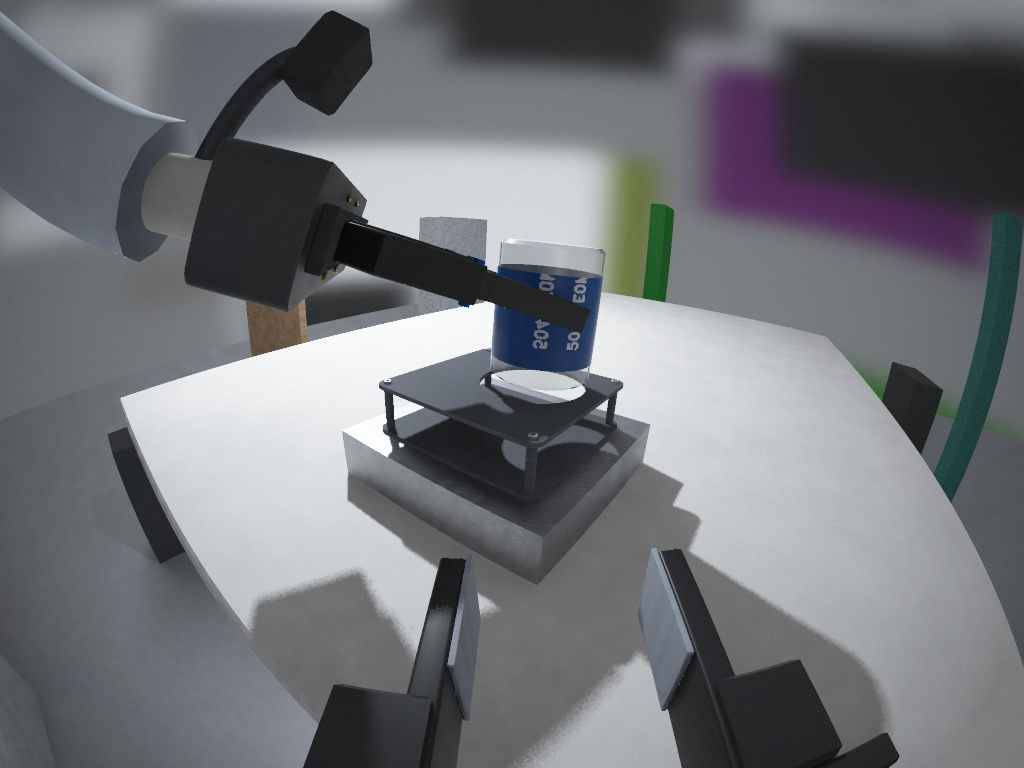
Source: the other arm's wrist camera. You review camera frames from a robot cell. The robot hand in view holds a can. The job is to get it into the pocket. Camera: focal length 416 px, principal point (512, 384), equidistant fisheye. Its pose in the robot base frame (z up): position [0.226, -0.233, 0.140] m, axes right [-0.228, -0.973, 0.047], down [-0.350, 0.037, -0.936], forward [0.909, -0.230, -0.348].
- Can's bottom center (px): (539, 373)
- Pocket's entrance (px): (533, 382)
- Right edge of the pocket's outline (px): (585, 386)
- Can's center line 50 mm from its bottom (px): (549, 282)
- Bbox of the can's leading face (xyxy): [493, 359, 584, 390]
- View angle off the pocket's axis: 70°
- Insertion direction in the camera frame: [-0.05, 0.94, 0.35]
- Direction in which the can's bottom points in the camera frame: [-0.09, 0.93, 0.35]
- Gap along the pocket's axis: 9 mm
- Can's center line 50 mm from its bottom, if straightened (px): (545, 281)
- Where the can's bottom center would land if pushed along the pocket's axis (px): (538, 388)

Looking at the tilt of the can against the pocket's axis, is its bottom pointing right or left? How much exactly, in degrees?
Left, 2°

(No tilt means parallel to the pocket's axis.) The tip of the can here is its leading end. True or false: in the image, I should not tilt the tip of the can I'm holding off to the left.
True

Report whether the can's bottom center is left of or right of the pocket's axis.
Right

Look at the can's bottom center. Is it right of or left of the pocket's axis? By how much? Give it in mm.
Right, 3 mm

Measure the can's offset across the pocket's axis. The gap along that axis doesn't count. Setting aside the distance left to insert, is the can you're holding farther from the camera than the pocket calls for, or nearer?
Nearer

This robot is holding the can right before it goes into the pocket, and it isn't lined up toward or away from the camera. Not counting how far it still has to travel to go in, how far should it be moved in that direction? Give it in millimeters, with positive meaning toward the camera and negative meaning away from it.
-8 mm

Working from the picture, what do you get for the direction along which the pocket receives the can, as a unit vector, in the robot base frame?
[0.00, 0.00, -1.00]

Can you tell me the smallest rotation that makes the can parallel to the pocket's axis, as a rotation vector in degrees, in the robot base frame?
[-2, 1, 0]

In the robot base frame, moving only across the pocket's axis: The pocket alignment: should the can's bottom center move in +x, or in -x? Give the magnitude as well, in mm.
+x, 9 mm
